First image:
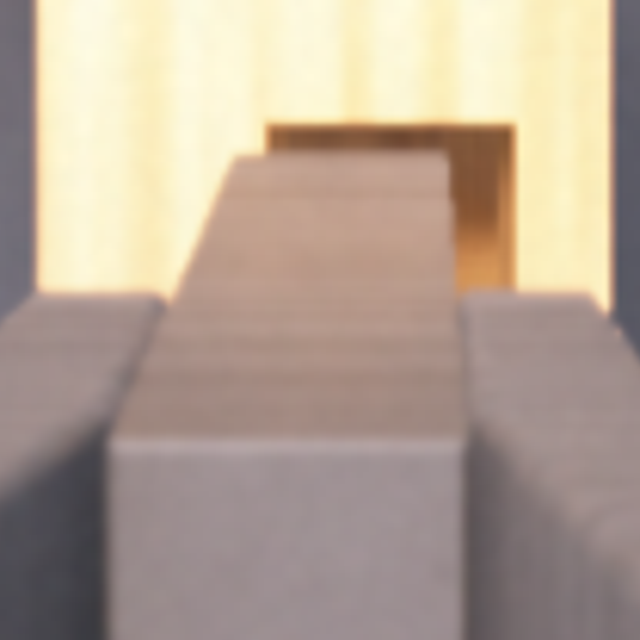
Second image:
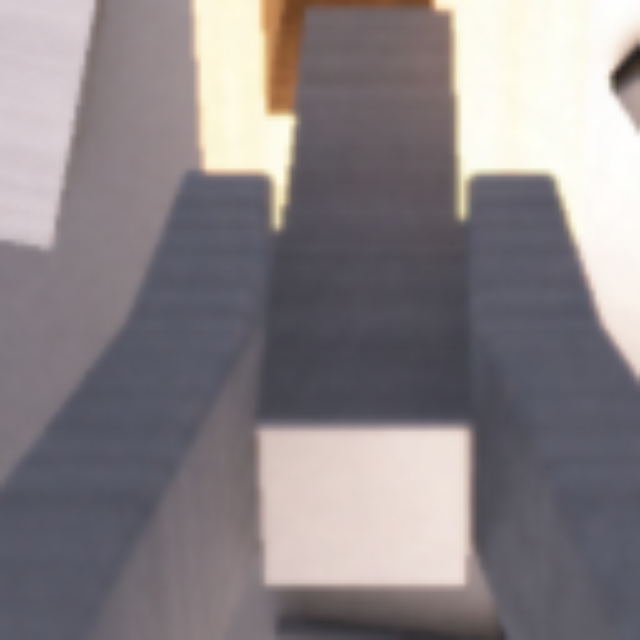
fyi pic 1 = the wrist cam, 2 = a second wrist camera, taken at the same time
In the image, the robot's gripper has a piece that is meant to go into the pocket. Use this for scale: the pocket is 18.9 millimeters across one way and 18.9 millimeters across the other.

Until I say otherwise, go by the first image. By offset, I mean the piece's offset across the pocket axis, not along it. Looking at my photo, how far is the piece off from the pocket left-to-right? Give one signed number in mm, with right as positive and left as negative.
-3.7 mm

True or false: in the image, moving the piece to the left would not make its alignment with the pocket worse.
False

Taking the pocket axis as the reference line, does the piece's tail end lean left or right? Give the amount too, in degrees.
0 degrees

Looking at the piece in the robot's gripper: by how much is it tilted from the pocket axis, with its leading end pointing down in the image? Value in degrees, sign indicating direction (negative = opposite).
0
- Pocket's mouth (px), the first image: [390, 248]
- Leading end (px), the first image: [339, 260]
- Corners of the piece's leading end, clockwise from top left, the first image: [232, 152], [447, 152], [447, 369], [232, 369]
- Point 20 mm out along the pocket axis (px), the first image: [389, 320]
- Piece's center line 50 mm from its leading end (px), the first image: [304, 505]
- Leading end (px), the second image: [381, 70]
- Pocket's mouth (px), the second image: [348, 43]
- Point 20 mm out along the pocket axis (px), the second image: [340, 141]
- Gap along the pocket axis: 5.3 mm
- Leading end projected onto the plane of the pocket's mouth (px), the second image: [382, 46]
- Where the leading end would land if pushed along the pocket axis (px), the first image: [341, 243]
